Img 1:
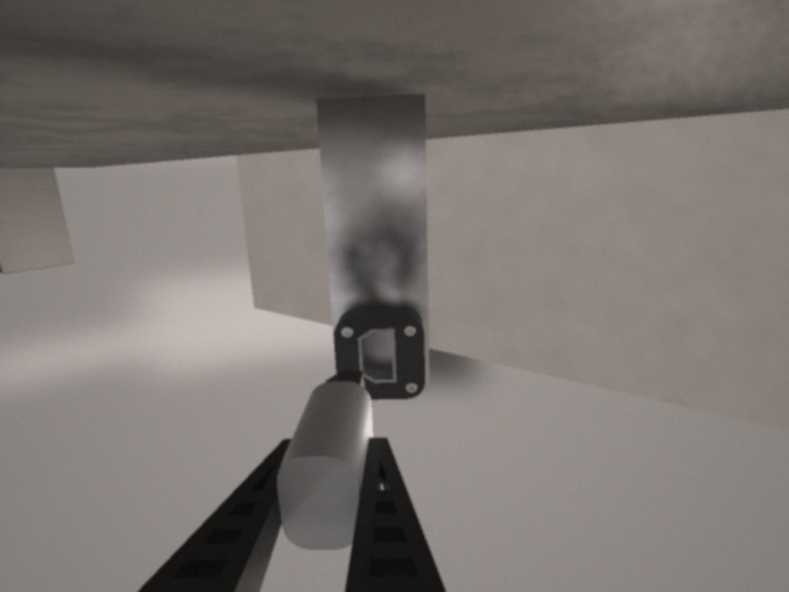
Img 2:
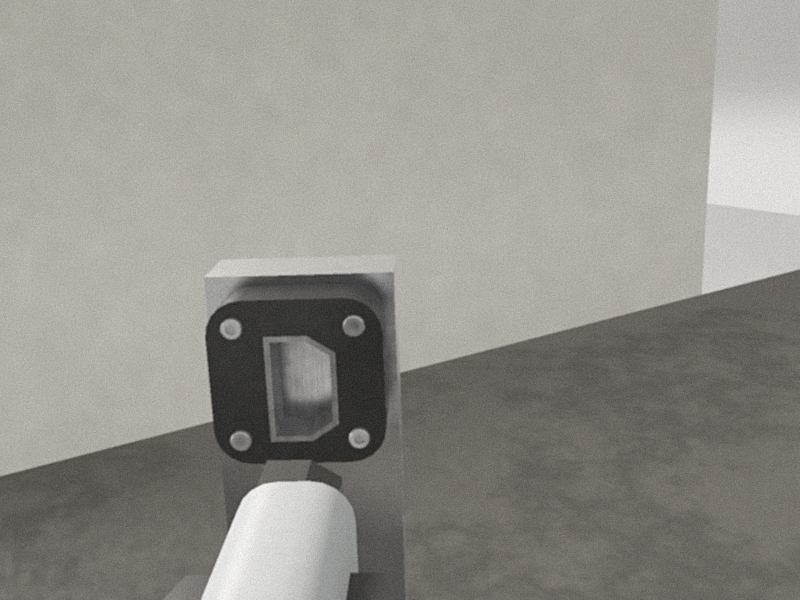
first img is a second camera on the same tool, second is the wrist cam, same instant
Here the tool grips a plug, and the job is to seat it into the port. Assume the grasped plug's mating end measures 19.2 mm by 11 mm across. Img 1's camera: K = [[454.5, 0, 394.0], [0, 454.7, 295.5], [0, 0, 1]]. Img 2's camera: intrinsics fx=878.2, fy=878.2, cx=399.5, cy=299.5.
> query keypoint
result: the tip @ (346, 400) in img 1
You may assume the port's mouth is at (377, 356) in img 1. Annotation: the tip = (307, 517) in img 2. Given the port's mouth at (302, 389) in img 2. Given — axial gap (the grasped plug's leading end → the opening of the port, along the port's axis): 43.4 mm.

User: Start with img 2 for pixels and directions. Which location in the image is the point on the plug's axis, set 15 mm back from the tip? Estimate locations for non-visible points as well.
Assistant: (294, 572)
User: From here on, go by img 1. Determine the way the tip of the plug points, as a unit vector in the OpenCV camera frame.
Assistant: [0.02, -0.26, 0.97]
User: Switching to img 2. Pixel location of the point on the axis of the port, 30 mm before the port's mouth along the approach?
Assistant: (278, 454)
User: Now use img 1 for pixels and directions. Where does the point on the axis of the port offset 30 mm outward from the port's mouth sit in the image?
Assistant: (371, 392)
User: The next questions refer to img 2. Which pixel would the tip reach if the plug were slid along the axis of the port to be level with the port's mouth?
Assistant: (334, 408)
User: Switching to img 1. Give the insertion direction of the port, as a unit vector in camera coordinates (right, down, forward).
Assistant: [0.02, -0.26, 0.97]
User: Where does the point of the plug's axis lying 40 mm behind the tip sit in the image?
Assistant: (322, 494)
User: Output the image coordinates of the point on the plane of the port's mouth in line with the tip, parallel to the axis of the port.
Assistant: (360, 346)
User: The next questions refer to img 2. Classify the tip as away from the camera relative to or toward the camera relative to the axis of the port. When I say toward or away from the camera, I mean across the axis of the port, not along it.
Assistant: away
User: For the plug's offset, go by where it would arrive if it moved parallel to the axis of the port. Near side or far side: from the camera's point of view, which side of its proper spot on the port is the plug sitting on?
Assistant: Far side
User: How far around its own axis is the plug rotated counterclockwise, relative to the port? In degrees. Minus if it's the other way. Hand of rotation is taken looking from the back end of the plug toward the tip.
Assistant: 0.0
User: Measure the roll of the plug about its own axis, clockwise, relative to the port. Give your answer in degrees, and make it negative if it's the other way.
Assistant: 0.0
